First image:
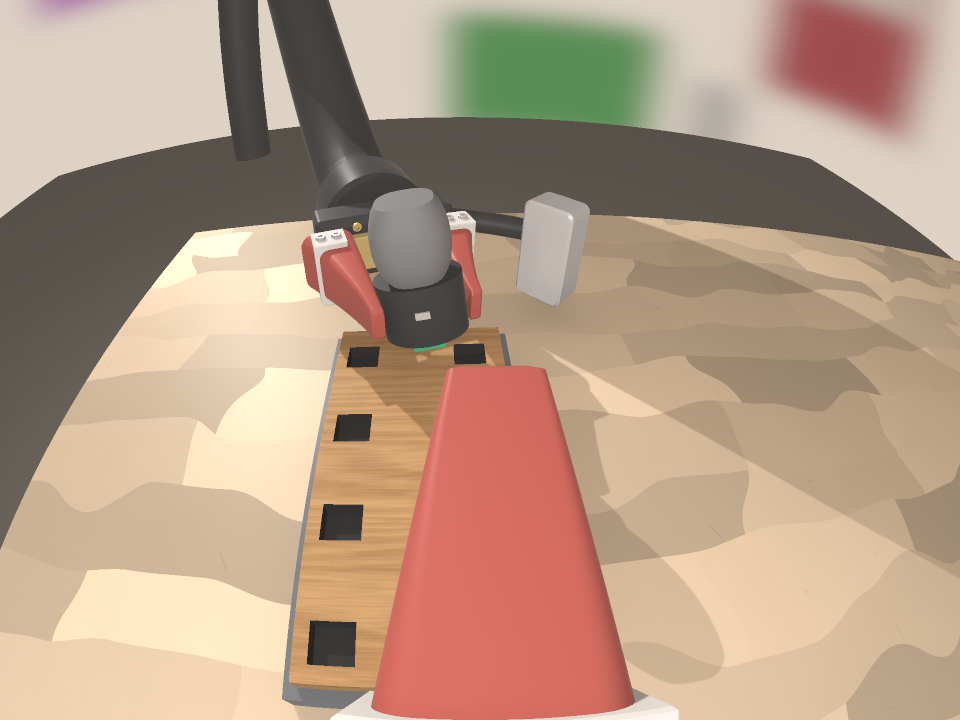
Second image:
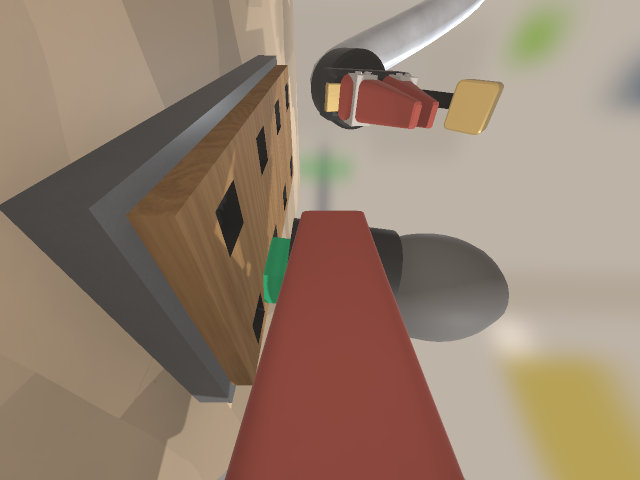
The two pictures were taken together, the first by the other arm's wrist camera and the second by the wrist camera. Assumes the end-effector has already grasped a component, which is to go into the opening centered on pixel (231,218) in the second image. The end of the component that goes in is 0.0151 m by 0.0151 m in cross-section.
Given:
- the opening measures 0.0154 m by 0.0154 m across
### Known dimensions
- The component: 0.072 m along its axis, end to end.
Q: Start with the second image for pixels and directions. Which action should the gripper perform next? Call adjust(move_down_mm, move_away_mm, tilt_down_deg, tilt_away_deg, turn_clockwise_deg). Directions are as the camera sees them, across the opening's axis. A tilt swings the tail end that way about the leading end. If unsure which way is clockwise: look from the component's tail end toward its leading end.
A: adjust(-15.0, -12.1, -5, -4, 3)

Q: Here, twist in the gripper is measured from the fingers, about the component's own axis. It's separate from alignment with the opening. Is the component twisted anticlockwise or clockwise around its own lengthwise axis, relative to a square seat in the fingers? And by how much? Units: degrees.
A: 16° clockwise

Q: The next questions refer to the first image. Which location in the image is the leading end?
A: [429, 339]

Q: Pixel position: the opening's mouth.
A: [469, 353]

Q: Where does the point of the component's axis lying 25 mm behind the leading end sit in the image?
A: [421, 296]

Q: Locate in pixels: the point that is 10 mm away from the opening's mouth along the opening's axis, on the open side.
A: [469, 337]

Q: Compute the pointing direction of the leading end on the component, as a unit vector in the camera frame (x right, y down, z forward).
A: [0.09, 0.75, 0.65]

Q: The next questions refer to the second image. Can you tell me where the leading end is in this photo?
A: [267, 269]

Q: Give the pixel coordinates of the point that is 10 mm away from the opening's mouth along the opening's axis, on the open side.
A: [268, 219]

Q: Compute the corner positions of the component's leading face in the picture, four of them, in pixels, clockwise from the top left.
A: [271, 238], [271, 265], [264, 300], [263, 274]

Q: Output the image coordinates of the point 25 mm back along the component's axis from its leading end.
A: [344, 277]

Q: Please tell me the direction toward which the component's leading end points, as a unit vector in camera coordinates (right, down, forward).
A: [-0.99, -0.12, -0.09]

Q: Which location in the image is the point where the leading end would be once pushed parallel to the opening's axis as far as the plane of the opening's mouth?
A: [243, 269]

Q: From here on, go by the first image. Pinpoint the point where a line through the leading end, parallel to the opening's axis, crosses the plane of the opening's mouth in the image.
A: [430, 352]
